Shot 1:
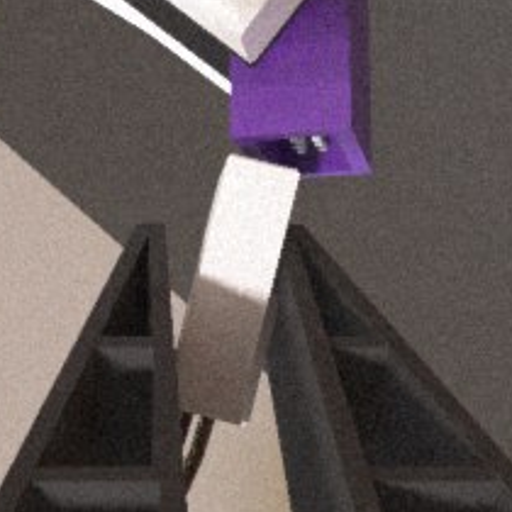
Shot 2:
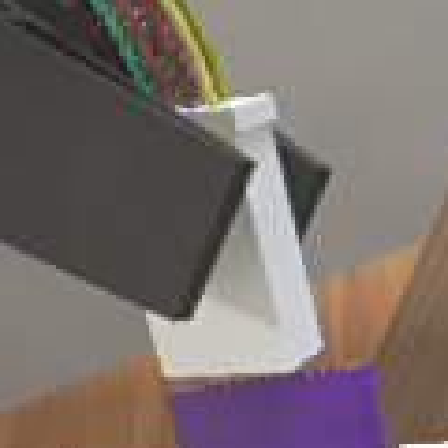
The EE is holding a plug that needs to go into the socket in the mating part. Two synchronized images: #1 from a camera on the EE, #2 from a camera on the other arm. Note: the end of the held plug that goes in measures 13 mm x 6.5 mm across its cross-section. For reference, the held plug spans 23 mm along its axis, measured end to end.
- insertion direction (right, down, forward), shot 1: [0.00, -0.99, 0.10]
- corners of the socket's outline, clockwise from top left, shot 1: [253, 141], [334, 134], [353, 170], [280, 175]
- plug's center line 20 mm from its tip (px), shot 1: [206, 379]
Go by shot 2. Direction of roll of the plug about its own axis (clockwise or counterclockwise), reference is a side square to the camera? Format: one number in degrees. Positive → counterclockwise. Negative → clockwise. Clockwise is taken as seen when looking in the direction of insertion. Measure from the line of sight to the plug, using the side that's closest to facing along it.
-33
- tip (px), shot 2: [245, 365]
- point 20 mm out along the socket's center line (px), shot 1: [308, 367]
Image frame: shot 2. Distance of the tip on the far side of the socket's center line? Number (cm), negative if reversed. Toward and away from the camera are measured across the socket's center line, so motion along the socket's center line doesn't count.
-0.4
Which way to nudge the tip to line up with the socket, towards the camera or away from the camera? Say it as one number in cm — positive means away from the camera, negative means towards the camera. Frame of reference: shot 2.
0.4
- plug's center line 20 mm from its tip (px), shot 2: [188, 148]
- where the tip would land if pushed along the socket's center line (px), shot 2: [248, 382]
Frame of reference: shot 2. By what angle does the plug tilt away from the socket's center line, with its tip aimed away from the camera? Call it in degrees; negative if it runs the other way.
14
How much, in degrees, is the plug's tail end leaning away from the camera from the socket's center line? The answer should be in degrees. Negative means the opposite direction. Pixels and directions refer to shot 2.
-14
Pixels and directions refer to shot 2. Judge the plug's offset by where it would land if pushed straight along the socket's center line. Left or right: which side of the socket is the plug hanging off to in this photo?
left
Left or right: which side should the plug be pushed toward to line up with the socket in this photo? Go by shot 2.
right
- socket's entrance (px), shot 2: [272, 377]
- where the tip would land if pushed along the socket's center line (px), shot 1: [257, 156]
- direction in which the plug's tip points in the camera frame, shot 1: [0.25, -0.97, 0.03]
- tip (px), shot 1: [257, 173]
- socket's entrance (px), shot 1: [305, 156]
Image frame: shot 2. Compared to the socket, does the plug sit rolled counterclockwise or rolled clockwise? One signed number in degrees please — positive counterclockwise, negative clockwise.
-17
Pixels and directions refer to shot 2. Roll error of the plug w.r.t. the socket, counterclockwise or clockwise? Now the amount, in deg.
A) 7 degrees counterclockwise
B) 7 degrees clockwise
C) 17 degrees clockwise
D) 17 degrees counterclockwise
C
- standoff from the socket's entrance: 0.2 cm
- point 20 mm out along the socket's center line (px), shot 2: [235, 167]
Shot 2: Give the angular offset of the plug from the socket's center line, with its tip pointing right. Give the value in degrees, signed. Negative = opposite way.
4
